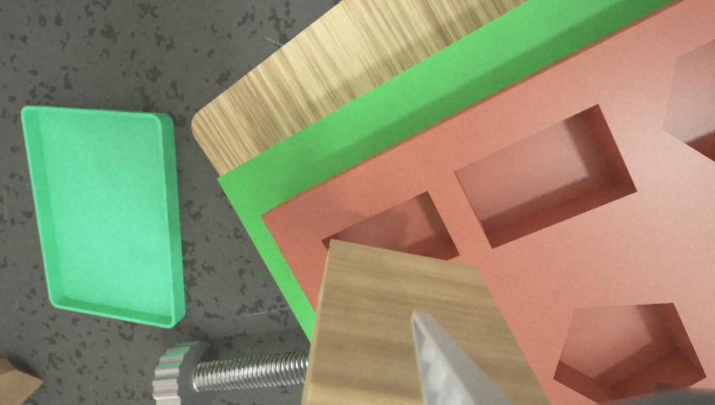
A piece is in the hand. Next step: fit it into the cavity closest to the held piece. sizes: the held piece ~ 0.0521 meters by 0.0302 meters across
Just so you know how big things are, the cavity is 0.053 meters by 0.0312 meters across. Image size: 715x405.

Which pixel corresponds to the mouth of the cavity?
(388, 247)
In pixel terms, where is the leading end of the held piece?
(393, 288)
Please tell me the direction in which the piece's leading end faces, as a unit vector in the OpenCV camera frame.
[0.01, -0.34, 0.94]
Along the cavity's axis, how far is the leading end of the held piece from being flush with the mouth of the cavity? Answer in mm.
31.2 mm
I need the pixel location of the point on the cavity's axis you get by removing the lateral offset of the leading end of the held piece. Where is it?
(377, 278)
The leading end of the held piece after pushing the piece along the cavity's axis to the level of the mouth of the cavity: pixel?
(401, 255)
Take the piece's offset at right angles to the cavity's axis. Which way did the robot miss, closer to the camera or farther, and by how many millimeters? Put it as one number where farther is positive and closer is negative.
+1.8 mm
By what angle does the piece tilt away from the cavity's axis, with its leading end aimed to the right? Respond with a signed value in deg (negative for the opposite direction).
-13
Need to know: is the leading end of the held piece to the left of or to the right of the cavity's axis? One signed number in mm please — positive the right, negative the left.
6.6
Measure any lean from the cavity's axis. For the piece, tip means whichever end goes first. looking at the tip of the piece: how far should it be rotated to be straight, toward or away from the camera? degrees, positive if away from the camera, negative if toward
+4°
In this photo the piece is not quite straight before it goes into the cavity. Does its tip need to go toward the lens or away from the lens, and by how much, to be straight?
Away from the lens, 4°
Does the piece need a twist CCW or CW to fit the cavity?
It needs a 41° twist CCW.
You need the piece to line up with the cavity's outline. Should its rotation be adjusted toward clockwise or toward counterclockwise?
It should be adjusted toward counterclockwise.
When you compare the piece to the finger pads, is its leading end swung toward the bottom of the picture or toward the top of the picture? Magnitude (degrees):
0°
